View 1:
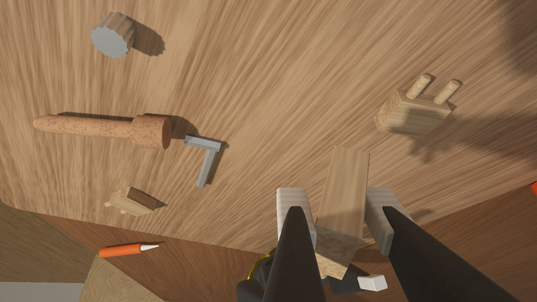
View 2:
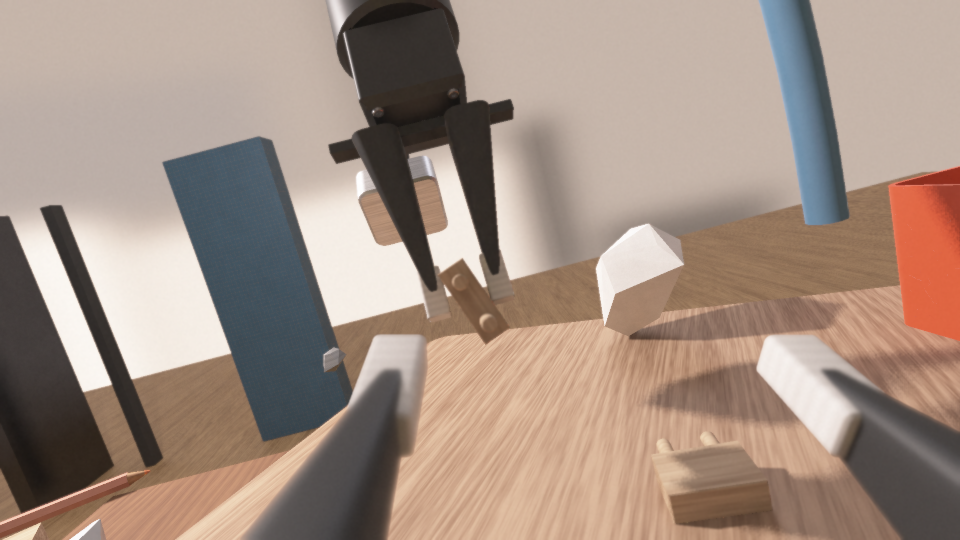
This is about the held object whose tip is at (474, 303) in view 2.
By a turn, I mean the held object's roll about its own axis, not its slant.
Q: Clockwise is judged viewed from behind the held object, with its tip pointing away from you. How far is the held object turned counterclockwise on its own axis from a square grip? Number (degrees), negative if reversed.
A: -19

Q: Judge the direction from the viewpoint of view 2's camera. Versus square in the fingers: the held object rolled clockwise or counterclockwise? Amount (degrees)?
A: Counterclockwise, 19°
